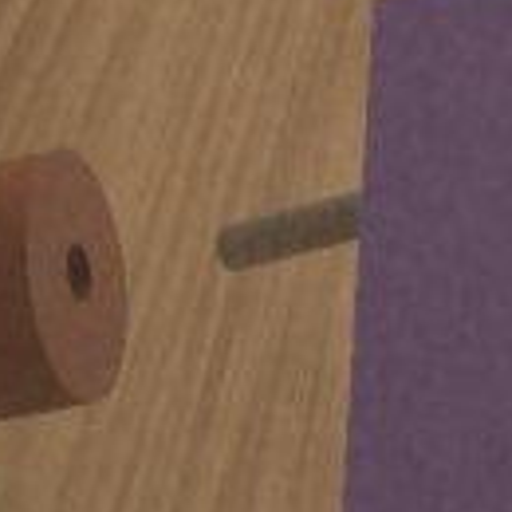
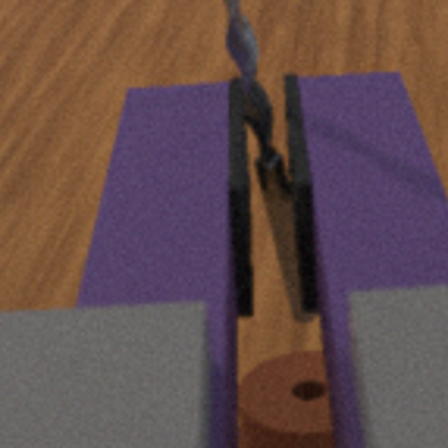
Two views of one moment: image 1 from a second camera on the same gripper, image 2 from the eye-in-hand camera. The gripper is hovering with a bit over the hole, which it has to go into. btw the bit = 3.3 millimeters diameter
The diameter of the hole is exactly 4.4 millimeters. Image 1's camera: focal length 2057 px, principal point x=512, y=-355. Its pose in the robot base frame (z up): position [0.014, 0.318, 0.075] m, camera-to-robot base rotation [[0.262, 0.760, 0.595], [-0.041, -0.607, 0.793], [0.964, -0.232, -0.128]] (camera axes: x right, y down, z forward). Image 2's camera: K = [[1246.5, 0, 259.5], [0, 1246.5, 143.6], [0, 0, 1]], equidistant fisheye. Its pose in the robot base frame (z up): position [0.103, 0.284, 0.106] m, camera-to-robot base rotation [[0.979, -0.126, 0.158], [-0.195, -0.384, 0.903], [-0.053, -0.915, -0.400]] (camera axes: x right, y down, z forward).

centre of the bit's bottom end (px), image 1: x=225, y=249
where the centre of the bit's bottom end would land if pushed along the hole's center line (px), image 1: x=77, y=279
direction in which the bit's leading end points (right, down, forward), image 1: [-0.91, 0.31, 0.29]
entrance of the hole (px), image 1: x=79, y=273
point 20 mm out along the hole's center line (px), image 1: x=342, y=219
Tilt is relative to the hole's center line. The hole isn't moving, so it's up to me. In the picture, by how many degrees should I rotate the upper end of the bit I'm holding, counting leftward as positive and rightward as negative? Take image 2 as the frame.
-9°
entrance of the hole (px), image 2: x=308, y=390
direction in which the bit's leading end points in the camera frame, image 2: [0.20, 0.85, 0.49]
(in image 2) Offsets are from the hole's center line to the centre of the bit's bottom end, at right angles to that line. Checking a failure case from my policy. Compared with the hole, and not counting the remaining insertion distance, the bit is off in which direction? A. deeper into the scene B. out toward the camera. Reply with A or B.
B
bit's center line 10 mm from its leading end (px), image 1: x=349, y=217
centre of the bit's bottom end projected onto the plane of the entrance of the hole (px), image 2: x=308, y=393
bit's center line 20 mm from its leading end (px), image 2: x=273, y=178
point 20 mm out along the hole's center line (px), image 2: x=303, y=251
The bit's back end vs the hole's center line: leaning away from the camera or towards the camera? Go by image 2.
towards
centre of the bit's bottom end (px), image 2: x=305, y=316
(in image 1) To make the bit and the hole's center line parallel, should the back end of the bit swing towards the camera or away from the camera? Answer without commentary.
away
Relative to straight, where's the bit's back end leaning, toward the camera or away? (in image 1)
It's leaning toward the camera.
